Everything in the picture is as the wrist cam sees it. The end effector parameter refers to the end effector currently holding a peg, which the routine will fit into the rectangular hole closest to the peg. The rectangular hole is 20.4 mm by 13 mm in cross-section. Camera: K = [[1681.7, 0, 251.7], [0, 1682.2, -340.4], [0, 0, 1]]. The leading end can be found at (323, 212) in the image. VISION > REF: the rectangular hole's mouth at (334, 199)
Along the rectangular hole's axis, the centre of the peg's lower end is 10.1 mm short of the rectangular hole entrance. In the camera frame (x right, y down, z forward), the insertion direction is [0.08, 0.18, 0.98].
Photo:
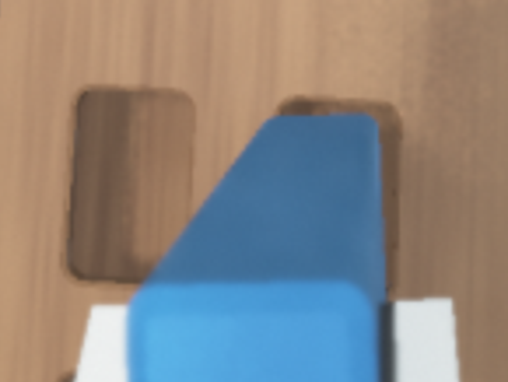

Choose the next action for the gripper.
Roll the peg 4.8° clockwise, as seen from its rear end. Move the peg 0.8 mm to the right. Then push it straight in.
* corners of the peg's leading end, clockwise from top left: (272, 127), (366, 124), (374, 299), (278, 302)
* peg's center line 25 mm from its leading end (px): (312, 254)
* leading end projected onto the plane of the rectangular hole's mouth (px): (326, 199)
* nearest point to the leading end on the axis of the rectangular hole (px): (331, 213)
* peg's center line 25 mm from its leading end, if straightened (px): (311, 254)
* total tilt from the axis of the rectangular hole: 0.4°
